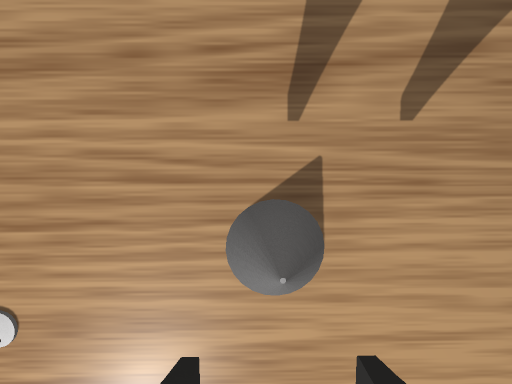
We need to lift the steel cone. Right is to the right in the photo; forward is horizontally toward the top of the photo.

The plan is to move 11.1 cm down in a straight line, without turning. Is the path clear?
No.
